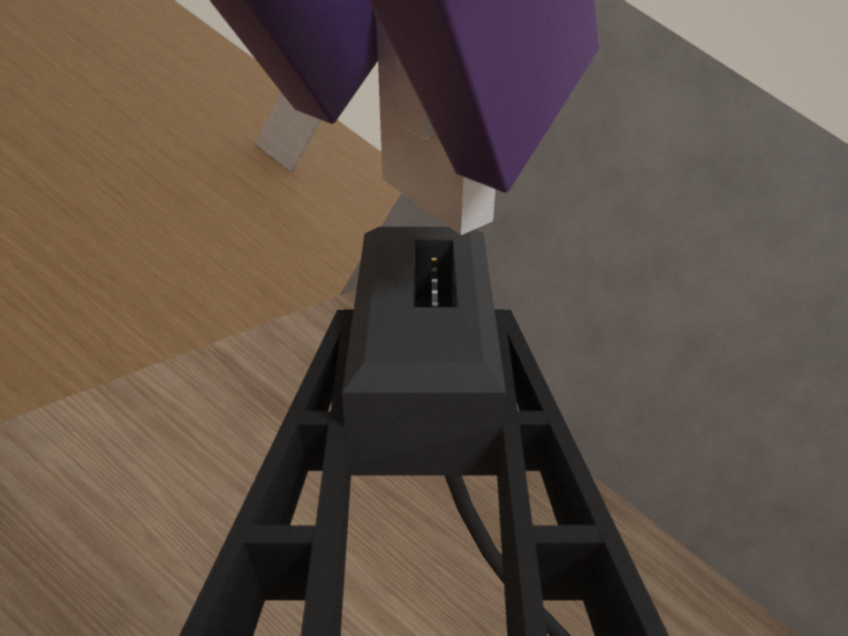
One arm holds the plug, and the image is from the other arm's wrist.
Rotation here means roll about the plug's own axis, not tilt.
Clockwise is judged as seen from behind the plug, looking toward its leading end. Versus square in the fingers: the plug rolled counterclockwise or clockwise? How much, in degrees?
clockwise, 15°
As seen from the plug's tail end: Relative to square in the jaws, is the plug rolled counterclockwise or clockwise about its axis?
clockwise
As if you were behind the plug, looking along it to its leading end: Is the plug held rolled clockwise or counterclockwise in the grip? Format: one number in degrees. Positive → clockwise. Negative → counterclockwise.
15
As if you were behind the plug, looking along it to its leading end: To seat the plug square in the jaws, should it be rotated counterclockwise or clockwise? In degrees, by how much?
counterclockwise, 15°
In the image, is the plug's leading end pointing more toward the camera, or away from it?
away
